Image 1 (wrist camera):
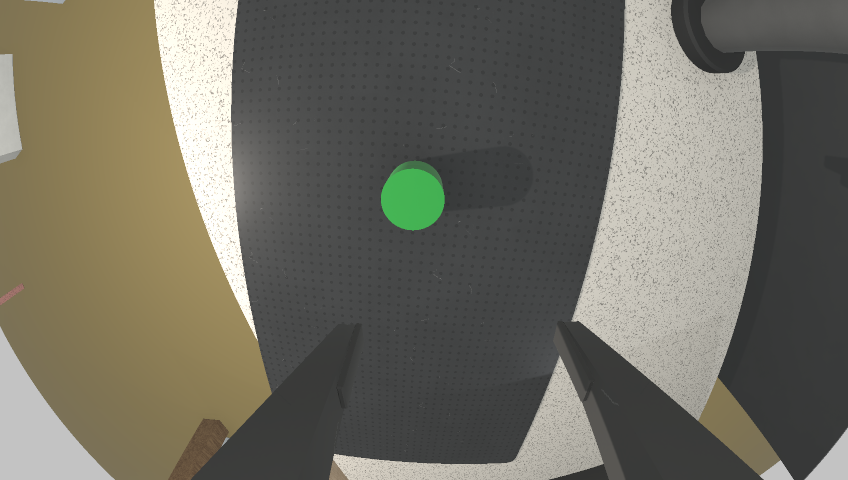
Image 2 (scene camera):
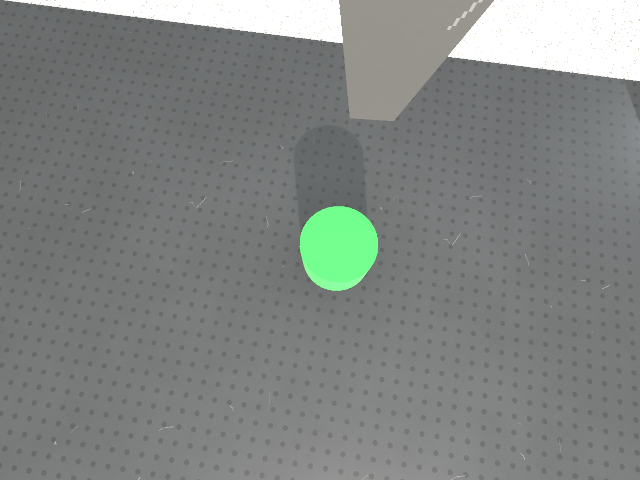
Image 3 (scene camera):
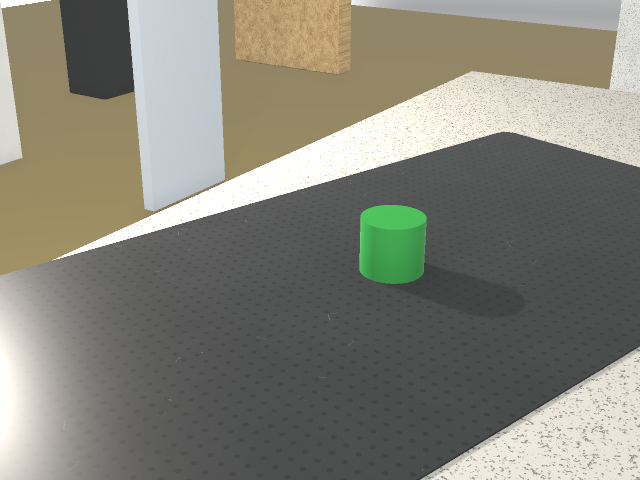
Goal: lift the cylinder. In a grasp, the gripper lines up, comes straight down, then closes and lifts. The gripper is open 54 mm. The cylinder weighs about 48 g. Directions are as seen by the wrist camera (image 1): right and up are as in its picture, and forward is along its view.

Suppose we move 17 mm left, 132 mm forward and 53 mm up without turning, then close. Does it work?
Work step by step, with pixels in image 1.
Open fingertips: (372, 198) and (454, 198)
Their height above the table: 40 mm
Way in: clear.
Between the pads: nothing. They close 3 mm short of it.
Answer: No
